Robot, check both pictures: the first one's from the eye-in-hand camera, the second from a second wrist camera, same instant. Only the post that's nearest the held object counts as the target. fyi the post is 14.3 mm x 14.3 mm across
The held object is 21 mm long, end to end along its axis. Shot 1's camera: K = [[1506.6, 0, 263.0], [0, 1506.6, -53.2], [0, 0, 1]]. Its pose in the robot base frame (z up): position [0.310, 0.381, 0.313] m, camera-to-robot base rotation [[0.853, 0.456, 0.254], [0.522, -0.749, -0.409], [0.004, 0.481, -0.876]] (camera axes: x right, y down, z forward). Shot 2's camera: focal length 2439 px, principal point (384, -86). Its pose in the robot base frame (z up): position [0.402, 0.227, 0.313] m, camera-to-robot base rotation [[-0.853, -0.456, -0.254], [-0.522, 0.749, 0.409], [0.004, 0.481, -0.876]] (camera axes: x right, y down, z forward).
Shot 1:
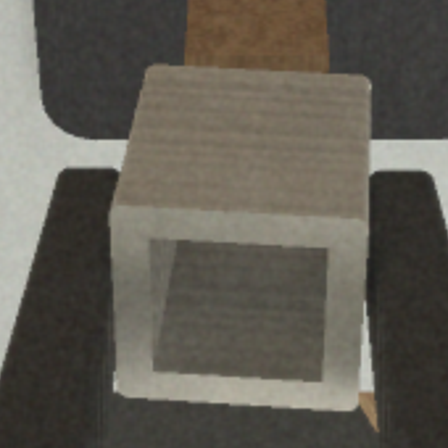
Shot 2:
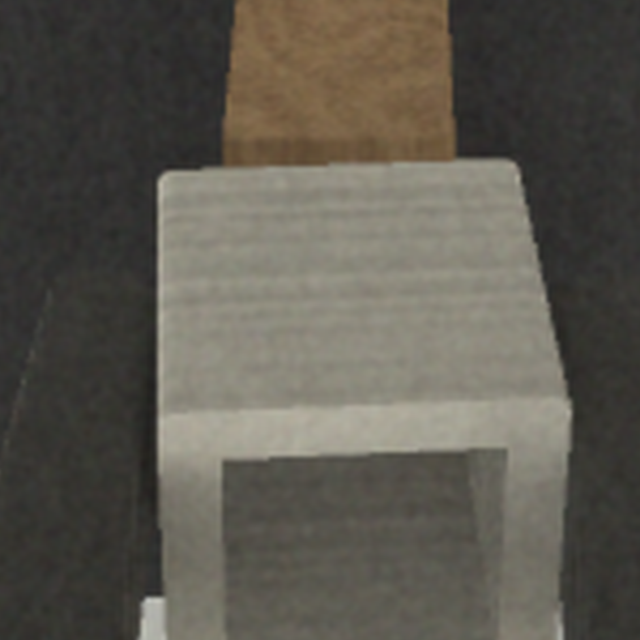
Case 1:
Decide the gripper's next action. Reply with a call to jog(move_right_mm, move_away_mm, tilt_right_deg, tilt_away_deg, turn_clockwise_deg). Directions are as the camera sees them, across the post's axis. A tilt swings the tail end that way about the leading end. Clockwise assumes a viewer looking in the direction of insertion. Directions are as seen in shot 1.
jog(0.0, 0.0, 4, 0, -1)
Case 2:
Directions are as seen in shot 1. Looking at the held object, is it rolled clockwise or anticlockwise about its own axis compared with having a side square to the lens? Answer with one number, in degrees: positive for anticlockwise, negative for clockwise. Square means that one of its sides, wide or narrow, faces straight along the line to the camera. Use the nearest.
5
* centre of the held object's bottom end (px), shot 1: (256, 159)
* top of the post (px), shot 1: (256, 115)
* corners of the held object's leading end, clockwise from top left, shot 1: (146, 62), (371, 73), (361, 251), (150, 239)
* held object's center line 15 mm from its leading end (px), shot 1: (244, 261)
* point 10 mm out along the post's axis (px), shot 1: (256, 175)
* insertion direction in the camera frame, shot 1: [0.00, -0.48, 0.88]
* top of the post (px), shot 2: (339, 232)
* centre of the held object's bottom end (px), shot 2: (338, 305)
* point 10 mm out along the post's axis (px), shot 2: (337, 332)
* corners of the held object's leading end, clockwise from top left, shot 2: (157, 168), (518, 155), (504, 433), (167, 447)
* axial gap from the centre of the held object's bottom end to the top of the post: 7.5 mm
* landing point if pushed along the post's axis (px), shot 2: (339, 232)
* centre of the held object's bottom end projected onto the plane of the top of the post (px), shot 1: (256, 115)
